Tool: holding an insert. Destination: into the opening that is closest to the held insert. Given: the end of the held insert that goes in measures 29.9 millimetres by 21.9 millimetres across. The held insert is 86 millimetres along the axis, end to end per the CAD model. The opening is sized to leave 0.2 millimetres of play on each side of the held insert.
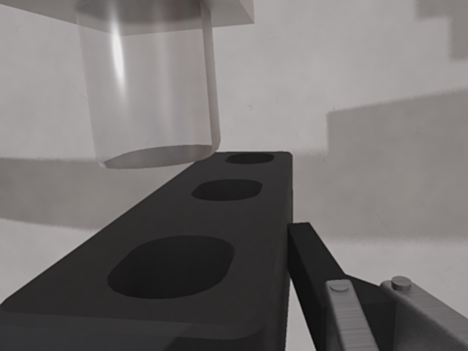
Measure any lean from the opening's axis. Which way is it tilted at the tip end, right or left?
right
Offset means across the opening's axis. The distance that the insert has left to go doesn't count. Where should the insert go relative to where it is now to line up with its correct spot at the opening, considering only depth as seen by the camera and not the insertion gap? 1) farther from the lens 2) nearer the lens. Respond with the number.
2
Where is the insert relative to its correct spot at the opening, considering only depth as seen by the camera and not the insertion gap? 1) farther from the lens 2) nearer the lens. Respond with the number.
1
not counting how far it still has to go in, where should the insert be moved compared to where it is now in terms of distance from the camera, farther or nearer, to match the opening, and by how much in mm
nearer, 5.6 mm
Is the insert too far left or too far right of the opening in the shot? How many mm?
Left, 1.0 mm
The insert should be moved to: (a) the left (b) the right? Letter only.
b
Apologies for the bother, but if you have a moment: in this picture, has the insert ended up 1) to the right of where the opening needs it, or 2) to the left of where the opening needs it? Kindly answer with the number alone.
2
